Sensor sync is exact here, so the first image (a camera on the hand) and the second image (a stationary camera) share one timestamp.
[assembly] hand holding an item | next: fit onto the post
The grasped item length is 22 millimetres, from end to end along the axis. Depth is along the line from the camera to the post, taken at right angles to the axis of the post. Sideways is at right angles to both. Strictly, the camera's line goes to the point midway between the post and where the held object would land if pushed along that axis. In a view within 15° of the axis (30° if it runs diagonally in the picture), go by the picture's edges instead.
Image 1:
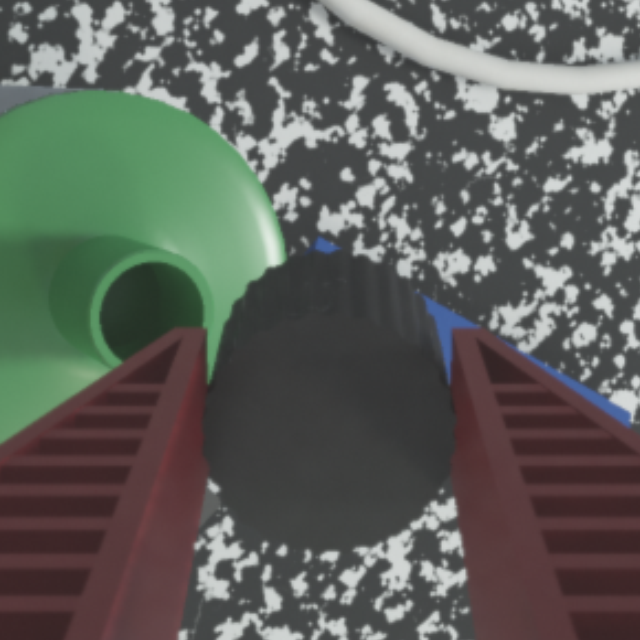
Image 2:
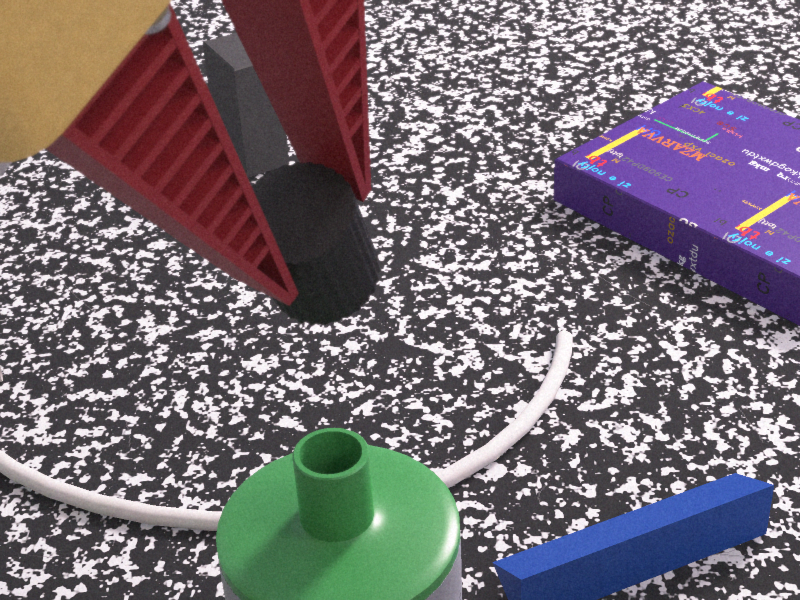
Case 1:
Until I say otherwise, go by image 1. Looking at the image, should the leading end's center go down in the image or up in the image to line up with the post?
down
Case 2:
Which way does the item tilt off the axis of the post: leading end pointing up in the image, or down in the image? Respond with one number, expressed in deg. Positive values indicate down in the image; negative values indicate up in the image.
-17
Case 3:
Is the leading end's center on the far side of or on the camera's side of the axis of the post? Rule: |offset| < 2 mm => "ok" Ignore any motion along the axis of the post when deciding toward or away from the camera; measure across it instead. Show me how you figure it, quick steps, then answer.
Image 1: leading end at (330, 357), post at (152, 315)
Image 2: leading end at (324, 275), post at (330, 452)
Let g be the gap along the axis, d the offset away from image 1's camera, and s the offset downward in image 1
s ≈ -3.4 mm
In image 1 it looks 17.4 mm out along the axis: 0.34 g + 0.94 d + 0.02 s = 17.4
In image 2 it looks 33.8 mm out along the axis: 0.74 g + 0.25 d - 0.63 s = 33.8
Solving: g = 41.6 mm, d = 3.5 mm
Answer: far side
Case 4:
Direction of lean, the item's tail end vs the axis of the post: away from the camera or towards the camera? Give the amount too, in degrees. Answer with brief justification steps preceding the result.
Leading end at (330, 357)
20 mm back along its center line: (329, 426)
If it were straight, that would be at (423, 394)
The difference has a component of 64.5 px towards the camera
At about 10.22 px/mm, that's 64.5 / 10.22 = 6.3 mm
Its tail end leans asin(6.3 / 20) = 18° that way, so its leading end points away from the camera
Answer: towards, 18°
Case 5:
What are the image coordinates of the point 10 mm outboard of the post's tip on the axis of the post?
(179, 328)
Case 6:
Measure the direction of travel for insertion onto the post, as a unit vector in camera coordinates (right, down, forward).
[-0.41, -0.12, 0.90]
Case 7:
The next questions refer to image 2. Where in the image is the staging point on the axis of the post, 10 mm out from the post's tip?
(327, 415)
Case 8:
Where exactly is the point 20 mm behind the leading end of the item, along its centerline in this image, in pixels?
(298, 219)
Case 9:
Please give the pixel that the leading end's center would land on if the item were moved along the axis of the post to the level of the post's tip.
(339, 436)
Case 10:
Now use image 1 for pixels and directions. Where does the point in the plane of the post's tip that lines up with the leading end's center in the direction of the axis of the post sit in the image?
(190, 301)
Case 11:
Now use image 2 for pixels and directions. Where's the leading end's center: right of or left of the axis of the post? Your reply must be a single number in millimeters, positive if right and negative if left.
2.2
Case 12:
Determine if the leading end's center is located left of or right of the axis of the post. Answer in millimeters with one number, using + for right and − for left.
2.2
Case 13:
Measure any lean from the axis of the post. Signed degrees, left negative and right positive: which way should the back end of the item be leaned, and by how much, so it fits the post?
+11°
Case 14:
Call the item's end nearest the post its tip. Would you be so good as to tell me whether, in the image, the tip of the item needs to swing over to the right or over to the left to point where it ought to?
It needs to swing 11° over to the left.
